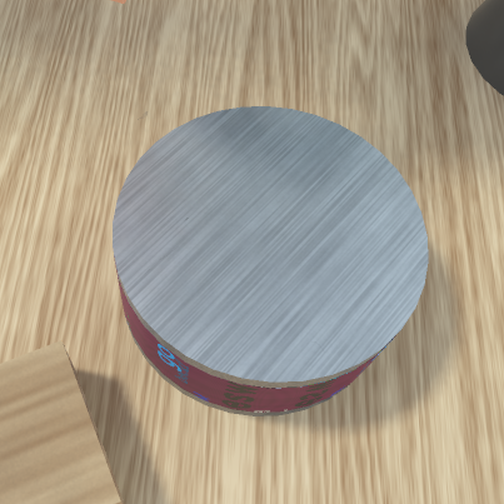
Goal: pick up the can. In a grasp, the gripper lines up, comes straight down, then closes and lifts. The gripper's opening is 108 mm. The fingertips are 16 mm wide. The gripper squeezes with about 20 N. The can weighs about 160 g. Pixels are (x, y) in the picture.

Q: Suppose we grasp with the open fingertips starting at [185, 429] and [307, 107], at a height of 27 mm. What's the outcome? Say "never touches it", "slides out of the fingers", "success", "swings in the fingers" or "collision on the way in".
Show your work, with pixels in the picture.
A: Way in: clear.
The fingers overlap it by 8 mm from their tips.
Width at the pads: 84 mm
Once gripped, the pads press on it head-on.
Weight: about 160 g
Center of mass: [261, 259], 3 mm horizontally from the middle of where it's gripped
The pads can hold that.
Answer: success
